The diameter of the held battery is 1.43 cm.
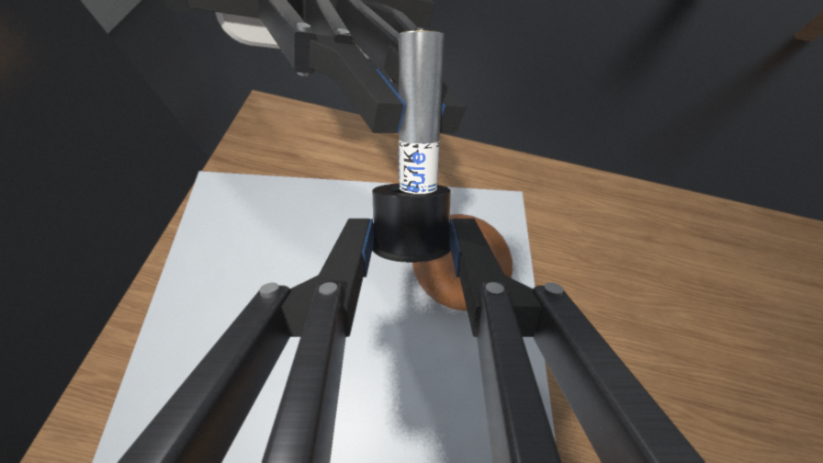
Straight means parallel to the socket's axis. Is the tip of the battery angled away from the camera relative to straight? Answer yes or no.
yes

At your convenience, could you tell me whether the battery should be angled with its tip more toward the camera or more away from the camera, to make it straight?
Toward

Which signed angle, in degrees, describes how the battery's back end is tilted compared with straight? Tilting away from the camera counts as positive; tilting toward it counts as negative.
-7.7°

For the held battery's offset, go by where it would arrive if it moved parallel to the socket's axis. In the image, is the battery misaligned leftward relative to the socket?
No

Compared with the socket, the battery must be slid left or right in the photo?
Left
